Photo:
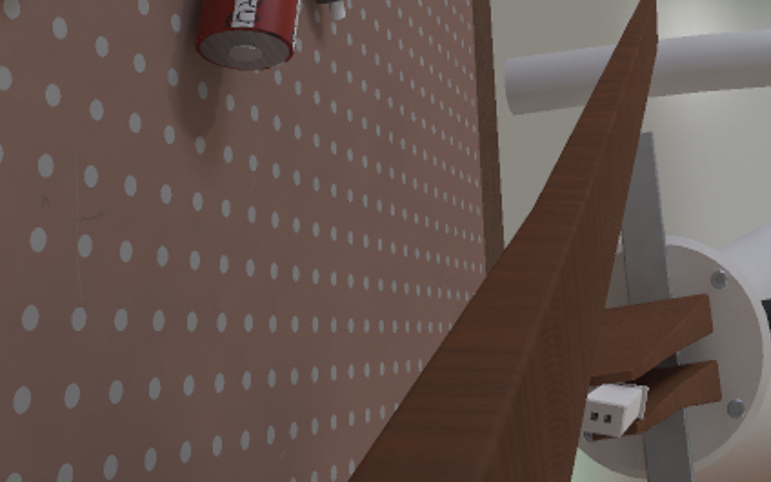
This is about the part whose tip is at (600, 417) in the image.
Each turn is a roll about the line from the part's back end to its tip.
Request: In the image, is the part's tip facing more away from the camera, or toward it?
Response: toward
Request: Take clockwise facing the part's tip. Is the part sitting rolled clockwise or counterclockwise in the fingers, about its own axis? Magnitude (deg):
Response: clockwise, 17°
